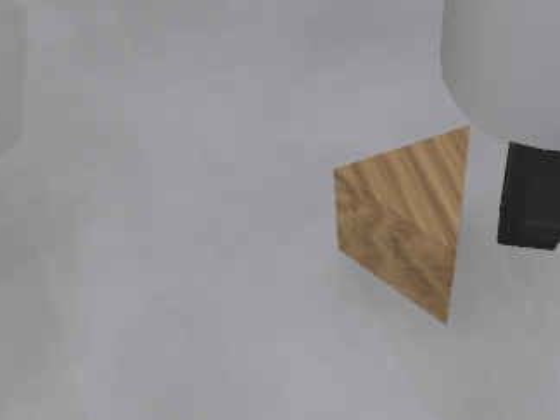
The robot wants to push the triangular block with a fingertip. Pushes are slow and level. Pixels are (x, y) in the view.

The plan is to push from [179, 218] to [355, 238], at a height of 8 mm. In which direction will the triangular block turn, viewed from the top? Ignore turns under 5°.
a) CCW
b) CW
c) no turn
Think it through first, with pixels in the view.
In the view, it goes mostly right.
The center of mass is at [417, 222]. Projected to the push's height, it's at [415, 244].
The push's line passes through the center of mass.
Pushing right, through the center of mass, slides it with almost no turn.
Answer: c
